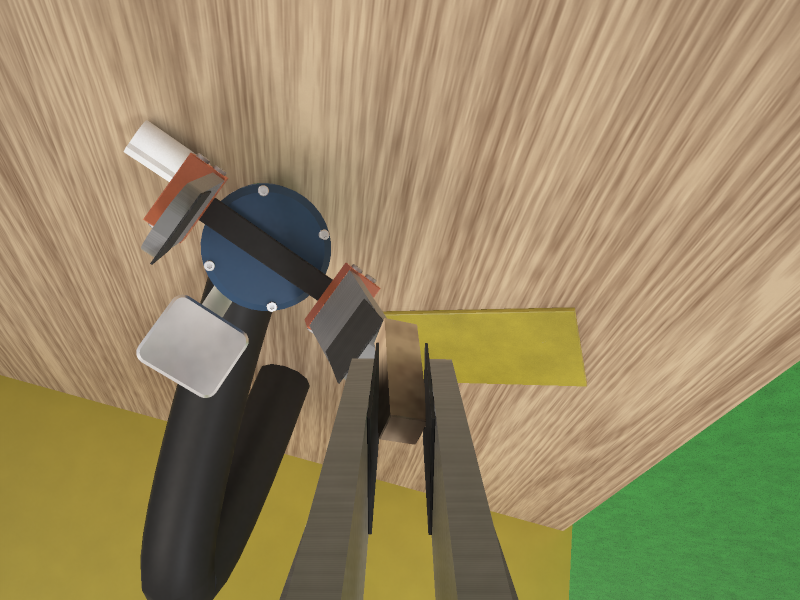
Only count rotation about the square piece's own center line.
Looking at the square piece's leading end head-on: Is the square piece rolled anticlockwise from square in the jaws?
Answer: yes
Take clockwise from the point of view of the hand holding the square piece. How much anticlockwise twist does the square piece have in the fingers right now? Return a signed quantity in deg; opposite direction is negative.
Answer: -17.8
